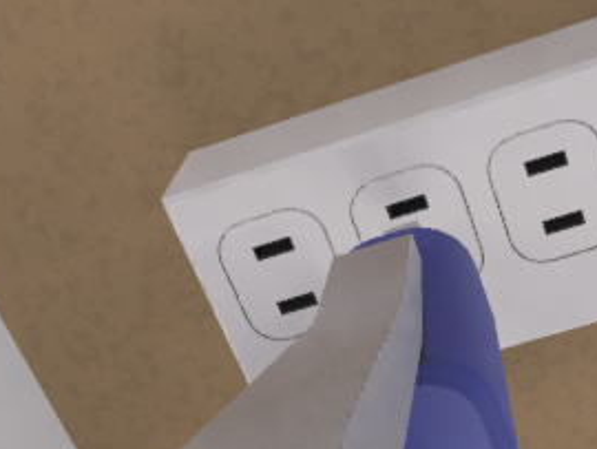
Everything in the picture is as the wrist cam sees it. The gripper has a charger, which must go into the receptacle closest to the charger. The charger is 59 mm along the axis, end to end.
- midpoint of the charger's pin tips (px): (412, 257)
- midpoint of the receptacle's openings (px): (417, 235)
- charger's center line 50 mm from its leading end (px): (419, 427)
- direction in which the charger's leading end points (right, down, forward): [0.00, -0.41, 0.91]
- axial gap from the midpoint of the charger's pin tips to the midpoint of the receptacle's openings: 11.2 mm
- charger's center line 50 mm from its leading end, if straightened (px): (416, 421)
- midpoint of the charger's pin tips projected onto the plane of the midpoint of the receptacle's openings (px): (412, 232)

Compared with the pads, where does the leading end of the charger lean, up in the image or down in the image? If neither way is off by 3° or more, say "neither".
neither

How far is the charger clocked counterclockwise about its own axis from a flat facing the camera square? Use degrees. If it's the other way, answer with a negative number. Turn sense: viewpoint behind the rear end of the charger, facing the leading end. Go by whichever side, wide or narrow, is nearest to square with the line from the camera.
16.6

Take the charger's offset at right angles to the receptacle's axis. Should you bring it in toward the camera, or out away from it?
Out away from it

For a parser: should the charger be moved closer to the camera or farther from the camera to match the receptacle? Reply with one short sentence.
It should be moved farther from the camera.

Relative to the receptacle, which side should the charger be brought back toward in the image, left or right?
Right

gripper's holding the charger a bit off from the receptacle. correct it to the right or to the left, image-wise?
to the right
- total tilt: 1.2°
